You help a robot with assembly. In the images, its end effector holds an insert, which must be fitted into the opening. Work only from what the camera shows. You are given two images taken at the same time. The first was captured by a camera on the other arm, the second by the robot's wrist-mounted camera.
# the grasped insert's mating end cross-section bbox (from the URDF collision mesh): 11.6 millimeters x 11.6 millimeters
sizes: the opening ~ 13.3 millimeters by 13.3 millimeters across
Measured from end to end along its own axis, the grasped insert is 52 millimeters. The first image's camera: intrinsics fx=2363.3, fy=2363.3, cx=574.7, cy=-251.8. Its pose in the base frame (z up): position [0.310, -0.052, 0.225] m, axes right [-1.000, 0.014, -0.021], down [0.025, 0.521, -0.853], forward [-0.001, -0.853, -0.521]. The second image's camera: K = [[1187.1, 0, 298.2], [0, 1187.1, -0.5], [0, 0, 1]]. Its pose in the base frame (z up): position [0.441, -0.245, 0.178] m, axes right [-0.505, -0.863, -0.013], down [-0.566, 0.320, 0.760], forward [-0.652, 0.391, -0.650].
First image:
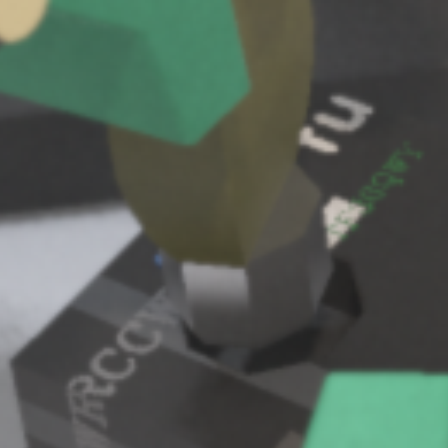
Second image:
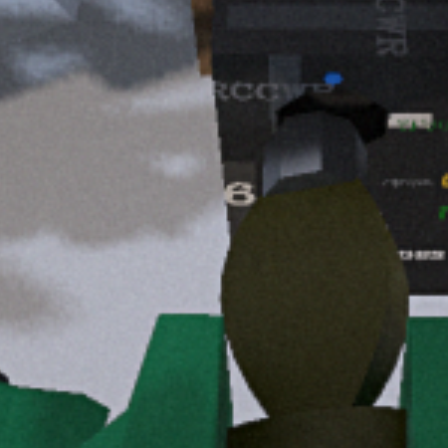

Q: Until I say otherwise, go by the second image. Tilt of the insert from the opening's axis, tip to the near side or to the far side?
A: far side

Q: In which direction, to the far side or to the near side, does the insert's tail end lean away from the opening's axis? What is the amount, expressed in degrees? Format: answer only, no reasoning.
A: near side, 2°

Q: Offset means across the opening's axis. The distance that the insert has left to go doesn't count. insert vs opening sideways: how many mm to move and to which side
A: 2 mm, right

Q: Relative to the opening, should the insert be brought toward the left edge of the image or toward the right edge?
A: It should be brought toward the right edge.
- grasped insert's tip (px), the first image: (253, 300)
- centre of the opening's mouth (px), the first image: (271, 302)
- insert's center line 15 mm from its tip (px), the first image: (227, 146)
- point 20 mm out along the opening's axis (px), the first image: (247, 101)
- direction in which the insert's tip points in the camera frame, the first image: [0.06, 0.86, 0.50]
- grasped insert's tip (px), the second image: (315, 137)
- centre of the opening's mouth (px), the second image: (332, 124)
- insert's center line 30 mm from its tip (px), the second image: (315, 368)
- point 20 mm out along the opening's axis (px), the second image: (333, 270)
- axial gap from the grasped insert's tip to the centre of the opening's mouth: 2 mm
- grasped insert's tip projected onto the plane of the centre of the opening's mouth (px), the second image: (315, 123)
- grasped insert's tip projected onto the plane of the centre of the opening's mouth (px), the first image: (255, 319)

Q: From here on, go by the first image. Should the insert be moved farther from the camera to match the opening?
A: Yes

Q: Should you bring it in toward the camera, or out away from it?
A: Out away from it

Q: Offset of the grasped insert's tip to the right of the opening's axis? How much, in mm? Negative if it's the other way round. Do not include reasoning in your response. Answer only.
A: -1

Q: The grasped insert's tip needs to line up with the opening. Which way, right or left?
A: right
